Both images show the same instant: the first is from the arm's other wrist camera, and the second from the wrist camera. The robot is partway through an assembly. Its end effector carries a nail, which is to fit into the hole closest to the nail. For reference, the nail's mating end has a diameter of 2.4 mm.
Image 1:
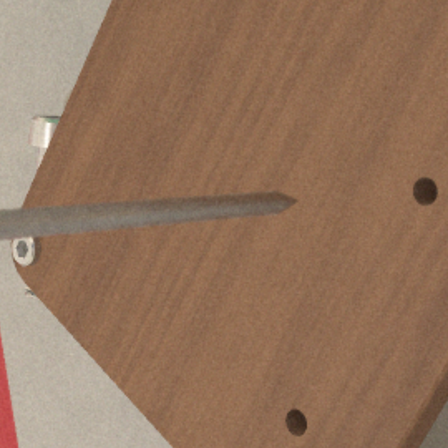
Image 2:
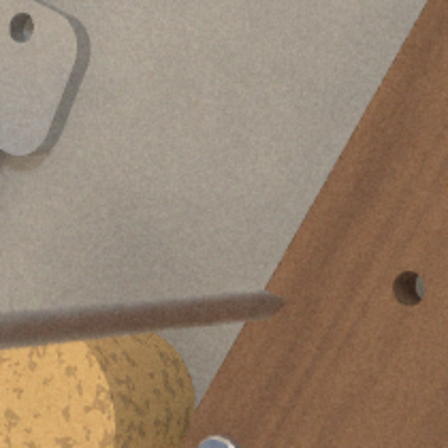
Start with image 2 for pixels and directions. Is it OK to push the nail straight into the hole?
Yes. It's lined up and straight, so push it straight in.
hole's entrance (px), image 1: (425, 191)
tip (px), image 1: (296, 200)
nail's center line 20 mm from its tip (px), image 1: (166, 211)
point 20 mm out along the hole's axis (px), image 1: (325, 198)
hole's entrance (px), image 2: (408, 288)
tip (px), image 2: (285, 302)
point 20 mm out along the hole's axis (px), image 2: (313, 299)
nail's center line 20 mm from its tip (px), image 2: (148, 316)
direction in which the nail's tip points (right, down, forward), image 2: [0.53, 0.05, 0.85]
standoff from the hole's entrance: 25.1 mm
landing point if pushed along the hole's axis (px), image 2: (409, 288)
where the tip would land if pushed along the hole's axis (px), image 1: (425, 191)
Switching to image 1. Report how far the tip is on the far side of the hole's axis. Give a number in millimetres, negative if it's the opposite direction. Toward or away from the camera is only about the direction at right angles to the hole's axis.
0.0
